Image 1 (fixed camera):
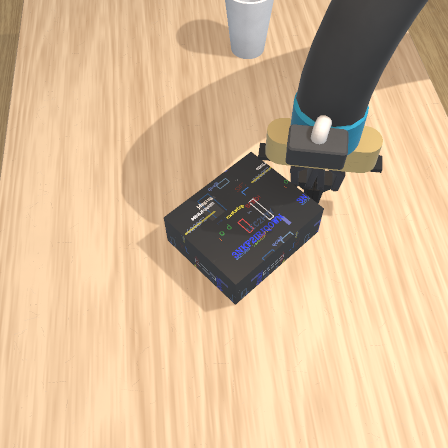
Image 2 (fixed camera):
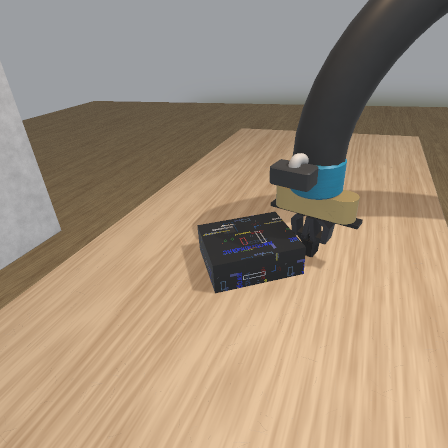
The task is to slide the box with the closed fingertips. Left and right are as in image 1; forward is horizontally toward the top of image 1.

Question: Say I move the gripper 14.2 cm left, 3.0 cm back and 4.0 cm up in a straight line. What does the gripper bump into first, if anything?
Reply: The box
